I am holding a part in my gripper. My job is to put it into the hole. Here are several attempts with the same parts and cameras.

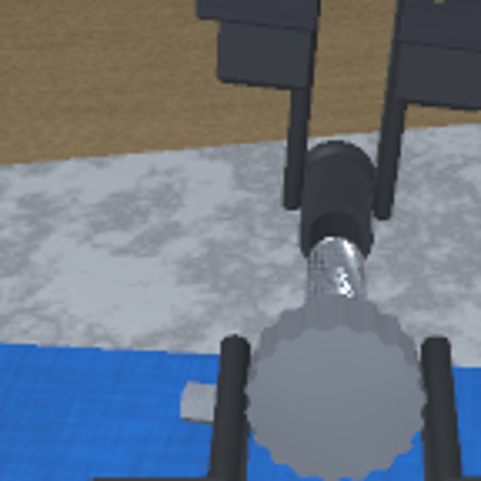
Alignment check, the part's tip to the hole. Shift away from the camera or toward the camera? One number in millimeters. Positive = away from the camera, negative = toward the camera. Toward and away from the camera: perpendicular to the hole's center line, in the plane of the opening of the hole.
0.0
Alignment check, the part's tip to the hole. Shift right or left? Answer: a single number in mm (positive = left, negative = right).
0.0
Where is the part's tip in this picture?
[336, 262]
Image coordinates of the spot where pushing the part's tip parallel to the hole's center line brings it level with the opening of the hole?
[336, 238]
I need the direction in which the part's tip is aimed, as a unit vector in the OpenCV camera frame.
[-0.02, -0.47, 0.88]

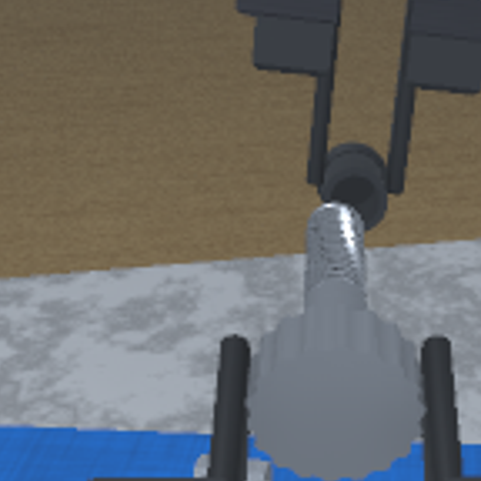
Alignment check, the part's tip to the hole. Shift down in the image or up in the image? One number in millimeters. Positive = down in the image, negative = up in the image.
+1.3
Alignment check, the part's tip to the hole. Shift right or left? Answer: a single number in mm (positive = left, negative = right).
-3.3
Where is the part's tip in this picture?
[335, 226]
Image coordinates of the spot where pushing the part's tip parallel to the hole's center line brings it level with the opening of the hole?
[335, 193]
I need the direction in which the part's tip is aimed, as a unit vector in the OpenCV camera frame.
[-0.02, -0.62, 0.78]

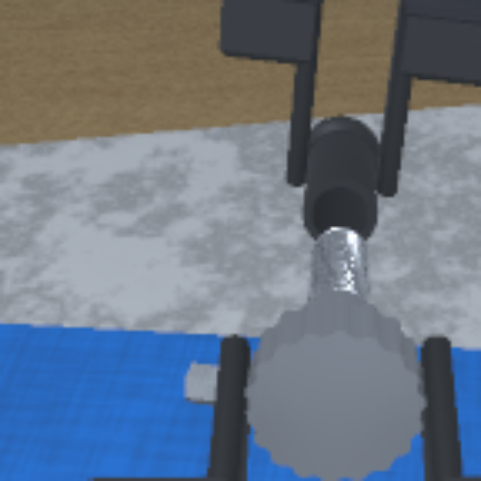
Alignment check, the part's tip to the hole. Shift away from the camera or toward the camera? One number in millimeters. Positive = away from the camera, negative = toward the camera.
-1.9
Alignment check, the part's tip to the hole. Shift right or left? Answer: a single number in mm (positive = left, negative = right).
+0.1
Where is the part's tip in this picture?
[340, 252]
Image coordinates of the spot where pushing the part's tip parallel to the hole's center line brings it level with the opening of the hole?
[340, 227]
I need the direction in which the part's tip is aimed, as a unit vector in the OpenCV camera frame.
[0.00, -0.52, 0.86]

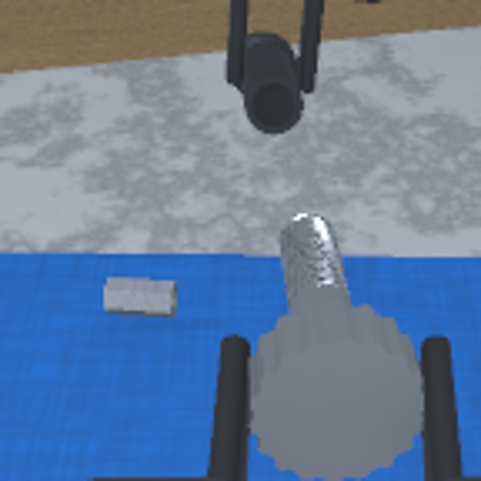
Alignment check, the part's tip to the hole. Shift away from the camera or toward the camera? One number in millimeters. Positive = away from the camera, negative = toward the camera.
+0.1
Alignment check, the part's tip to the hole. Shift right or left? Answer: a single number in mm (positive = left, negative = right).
-0.1
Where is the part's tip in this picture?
[307, 237]
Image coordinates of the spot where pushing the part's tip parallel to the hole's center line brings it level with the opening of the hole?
[273, 105]
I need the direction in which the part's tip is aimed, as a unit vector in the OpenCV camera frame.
[-0.13, -0.57, 0.81]

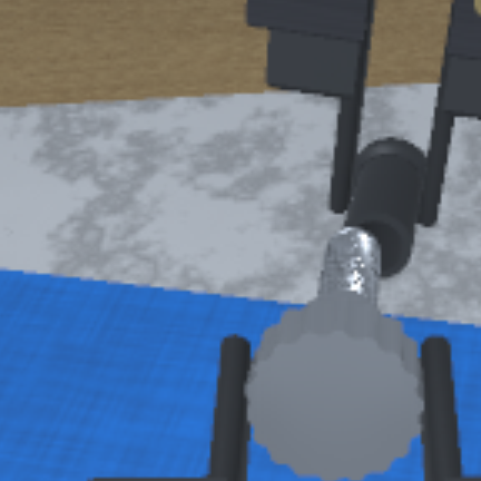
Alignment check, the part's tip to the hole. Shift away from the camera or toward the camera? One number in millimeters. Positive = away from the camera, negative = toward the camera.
+3.6
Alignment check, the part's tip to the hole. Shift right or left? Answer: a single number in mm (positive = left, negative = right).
-3.0
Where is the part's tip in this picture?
[353, 252]
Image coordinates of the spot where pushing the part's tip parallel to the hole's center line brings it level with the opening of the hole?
[361, 221]
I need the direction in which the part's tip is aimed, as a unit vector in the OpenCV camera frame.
[0.05, -0.51, 0.86]
